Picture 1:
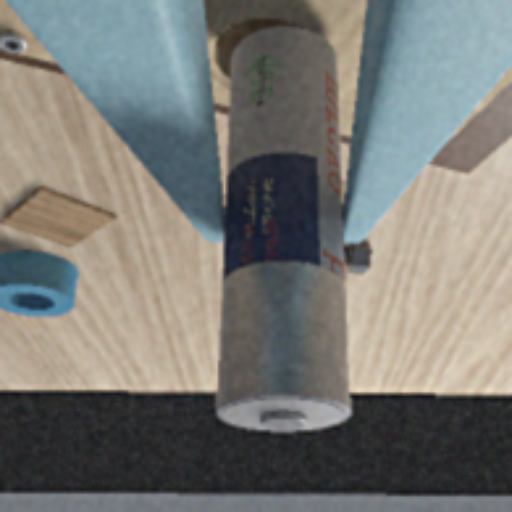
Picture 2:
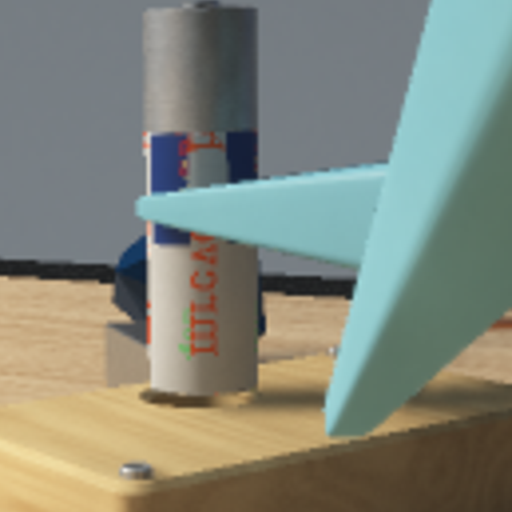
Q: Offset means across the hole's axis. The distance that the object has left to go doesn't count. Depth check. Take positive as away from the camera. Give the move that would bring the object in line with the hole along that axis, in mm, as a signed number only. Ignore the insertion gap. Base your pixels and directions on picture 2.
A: +4.7
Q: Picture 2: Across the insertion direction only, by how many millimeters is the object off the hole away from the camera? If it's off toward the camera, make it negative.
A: -4.7 mm
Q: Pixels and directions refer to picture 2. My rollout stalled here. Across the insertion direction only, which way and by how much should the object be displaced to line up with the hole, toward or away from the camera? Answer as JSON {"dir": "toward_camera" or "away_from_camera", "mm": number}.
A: {"dir": "away_from_camera", "mm": 4.7}
